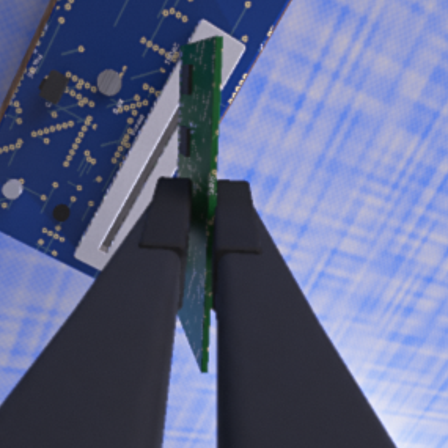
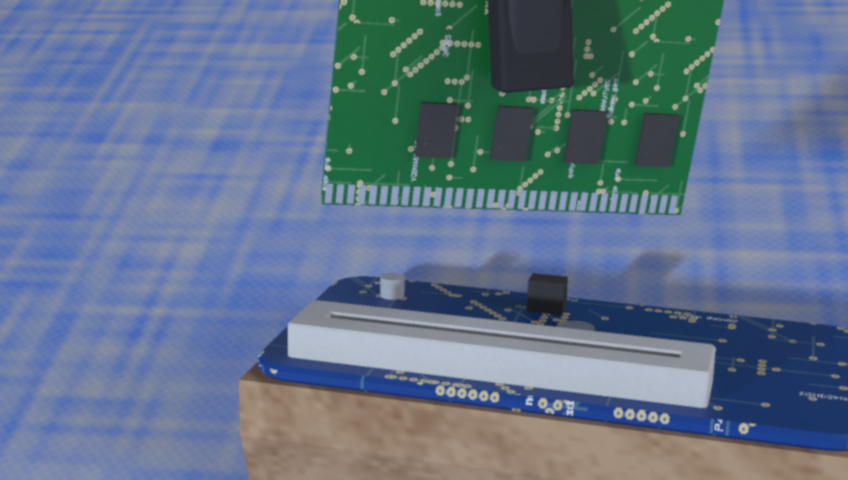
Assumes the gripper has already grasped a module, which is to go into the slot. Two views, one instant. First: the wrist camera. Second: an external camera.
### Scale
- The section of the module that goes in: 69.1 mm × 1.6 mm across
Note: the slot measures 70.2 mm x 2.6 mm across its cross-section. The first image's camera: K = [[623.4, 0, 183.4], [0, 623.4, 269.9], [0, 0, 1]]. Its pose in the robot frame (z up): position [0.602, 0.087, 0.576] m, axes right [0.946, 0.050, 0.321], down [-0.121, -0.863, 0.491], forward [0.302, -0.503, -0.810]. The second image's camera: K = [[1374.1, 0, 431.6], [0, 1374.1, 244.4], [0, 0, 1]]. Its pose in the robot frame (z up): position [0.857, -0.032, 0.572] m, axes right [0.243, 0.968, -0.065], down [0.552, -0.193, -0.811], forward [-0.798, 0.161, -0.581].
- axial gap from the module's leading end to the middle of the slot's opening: 27.3 mm
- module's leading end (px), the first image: (179, 183)
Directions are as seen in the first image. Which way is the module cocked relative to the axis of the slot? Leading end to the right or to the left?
left
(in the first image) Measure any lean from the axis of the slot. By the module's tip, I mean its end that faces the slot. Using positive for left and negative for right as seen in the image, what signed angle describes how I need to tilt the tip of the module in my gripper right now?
-6°
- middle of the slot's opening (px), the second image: (498, 333)
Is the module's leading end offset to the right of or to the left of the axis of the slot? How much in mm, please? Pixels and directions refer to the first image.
6.5 mm right
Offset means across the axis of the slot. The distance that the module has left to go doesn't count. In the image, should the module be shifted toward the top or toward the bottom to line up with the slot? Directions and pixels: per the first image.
Toward the top
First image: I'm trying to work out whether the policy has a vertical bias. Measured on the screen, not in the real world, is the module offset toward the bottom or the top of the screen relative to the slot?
Bottom
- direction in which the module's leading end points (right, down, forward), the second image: [-0.12, 0.92, 0.38]
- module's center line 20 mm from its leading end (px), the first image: (192, 197)
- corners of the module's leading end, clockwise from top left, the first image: (179, 51), (186, 52), (178, 300), (173, 300)
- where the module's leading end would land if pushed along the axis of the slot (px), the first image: (176, 162)
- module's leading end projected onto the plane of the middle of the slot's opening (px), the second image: (500, 346)
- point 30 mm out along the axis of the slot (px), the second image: (504, 185)
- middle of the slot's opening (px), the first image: (154, 157)
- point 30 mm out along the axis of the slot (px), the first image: (154, 179)
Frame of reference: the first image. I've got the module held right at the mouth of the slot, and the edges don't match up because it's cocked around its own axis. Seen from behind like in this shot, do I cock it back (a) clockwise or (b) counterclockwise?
a
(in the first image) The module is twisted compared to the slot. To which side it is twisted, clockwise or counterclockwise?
Counterclockwise
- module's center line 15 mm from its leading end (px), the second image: (517, 131)
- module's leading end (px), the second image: (505, 208)
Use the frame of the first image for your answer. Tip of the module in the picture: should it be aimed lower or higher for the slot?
higher
